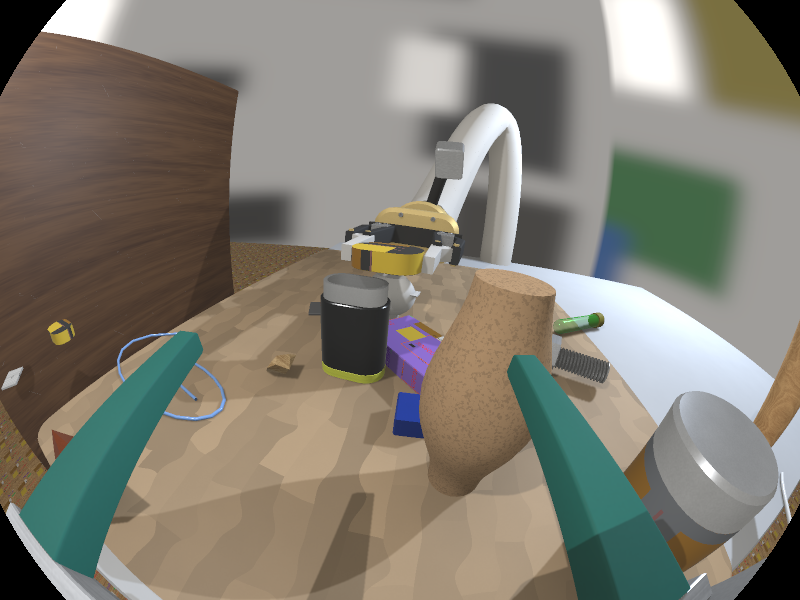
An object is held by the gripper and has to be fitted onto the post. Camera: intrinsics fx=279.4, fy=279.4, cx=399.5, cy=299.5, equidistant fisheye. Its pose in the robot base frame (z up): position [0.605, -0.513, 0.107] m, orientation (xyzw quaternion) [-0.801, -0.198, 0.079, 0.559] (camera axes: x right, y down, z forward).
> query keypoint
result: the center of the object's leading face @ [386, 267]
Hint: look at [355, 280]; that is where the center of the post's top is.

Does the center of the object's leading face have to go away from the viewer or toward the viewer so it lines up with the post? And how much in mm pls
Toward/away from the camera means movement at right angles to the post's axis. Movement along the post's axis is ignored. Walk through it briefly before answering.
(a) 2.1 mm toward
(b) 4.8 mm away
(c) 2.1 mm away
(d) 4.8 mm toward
Leading end at [386, 267], post at [355, 280]
Gap along the axis ≈ 9.2 mm
Pushed straight on, it lands at [385, 280]
Its miss has a component of 2.2 px away from the viewer
Scale that way ≈ 0.46 px/mm
Offset = 2.2 / 0.46 = 4.8 mm
=> d

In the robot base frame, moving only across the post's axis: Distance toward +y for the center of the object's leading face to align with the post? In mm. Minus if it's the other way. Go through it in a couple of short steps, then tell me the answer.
Move to the right ≈ -19.5 mm, along [0.88, 0.48, 0.00]
Move away from the viewer ≈ -4.8 mm, along [-0.48, 0.88, 0.00]
y: -19.5 × 0.48 + -4.8 × 0.88 = -13.6 mm
=> -13.6

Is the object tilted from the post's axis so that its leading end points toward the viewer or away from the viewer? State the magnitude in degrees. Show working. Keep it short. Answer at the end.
If it were straight, the object would be seen about 75° from end-on
It's seen about 76° from end-on
Its tail end leans 76 - 75 = 1° away from the viewer, so its leading end points toward the viewer
=> 1° toward

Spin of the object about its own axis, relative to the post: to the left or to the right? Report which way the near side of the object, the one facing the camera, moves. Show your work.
Across its leading end, its midline runs from [355, 262] to [421, 272]
Matched to the post, that would run from [352, 263] to [422, 271]
So it's rolled about 8° to the left
=> left

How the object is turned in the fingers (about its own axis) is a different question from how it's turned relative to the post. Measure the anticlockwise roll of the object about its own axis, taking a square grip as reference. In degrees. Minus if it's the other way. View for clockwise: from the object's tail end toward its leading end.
-8

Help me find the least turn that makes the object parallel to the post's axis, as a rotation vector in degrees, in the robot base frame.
[0, 2, 0]

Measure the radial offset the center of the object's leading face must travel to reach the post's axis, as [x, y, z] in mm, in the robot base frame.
[-14.9, -13.5, 0.0]

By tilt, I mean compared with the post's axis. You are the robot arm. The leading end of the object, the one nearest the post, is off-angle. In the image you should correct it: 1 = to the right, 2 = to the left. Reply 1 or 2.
2

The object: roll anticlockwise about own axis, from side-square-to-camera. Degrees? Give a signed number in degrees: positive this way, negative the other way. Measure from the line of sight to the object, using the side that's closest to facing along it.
-22

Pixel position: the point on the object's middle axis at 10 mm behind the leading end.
[387, 252]

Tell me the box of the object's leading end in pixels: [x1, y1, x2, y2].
[351, 260, 422, 275]

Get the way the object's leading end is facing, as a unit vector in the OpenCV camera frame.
[-0.06, 0.93, 0.36]

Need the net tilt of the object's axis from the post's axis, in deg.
2
